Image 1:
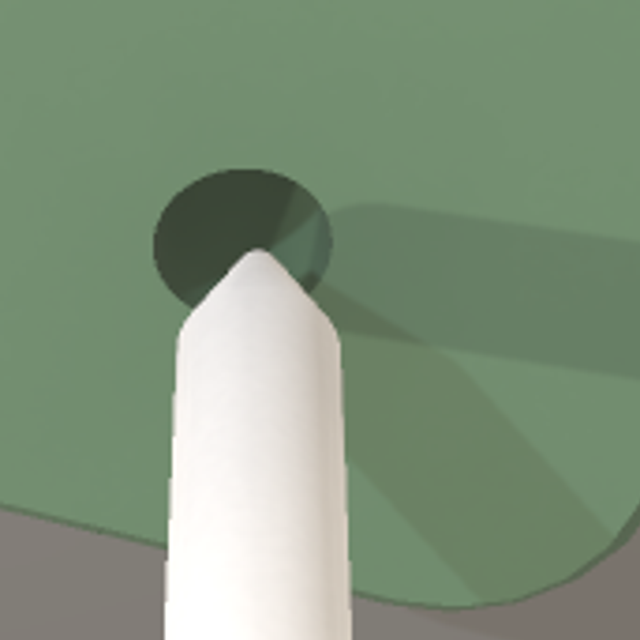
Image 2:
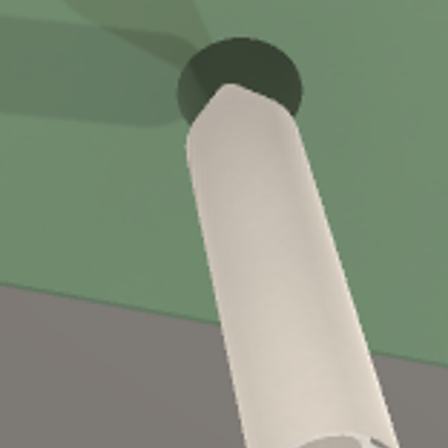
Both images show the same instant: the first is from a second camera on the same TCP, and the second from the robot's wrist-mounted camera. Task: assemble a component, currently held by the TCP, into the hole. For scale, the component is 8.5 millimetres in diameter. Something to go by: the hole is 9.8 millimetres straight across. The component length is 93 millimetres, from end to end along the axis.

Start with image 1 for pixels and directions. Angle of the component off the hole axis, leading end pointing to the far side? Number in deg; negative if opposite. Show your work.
If it were straight, the component would be seen about 32° from end-on
It's seen about 36° from end-on
Its tail end leans 36 - 32 = 4° to the far side, so its leading end points to the near side
=> -4
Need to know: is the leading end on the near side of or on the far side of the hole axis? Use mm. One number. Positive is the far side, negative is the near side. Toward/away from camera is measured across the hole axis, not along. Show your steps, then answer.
Image 1: leading end at (258, 266), hole at (242, 245)
Image 2: leading end at (229, 96), hole at (239, 92)
Let g be the gap along the axis, d the offset away from image 1's camera, and s the offset to the right in image 1
s ≈ 0.7 mm
In image 1 it looks 1.2 mm out along the axis: 0.53 g + 0.85 d = 1.2
In image 2 it looks 0.2 mm out along the axis: 0.54 g - 0.84 d + 0.07 s = 0.2
Solving: g = 1.3 mm, d = 0.6 mm
=> 0.6
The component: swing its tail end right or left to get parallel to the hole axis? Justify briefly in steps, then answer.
Leading end at (258, 266)
20 mm back along its center line: (257, 509)
If it were straight, that would be at (289, 485)
The difference has a component of 34.2 px left
At about 20.86 px/mm, that's 34.2 / 20.86 = 1.6 mm
Its tail end leans asin(1.6 / 20) = 5° that way, so its leading end points right
=> Right
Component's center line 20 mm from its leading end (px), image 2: (266, 237)
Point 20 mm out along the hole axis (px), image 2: (257, 252)
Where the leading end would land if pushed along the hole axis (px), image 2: (229, 87)
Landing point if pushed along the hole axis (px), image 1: (256, 254)
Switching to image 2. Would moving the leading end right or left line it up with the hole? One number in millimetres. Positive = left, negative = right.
-0.8
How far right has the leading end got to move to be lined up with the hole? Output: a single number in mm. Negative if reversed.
0.8
